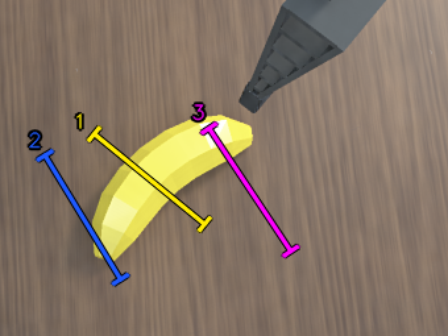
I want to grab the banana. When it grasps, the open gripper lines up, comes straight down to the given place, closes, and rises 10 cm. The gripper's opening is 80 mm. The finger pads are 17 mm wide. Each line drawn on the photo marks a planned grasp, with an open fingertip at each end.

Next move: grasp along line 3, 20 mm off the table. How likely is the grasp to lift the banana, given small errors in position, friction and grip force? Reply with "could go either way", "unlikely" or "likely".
unlikely
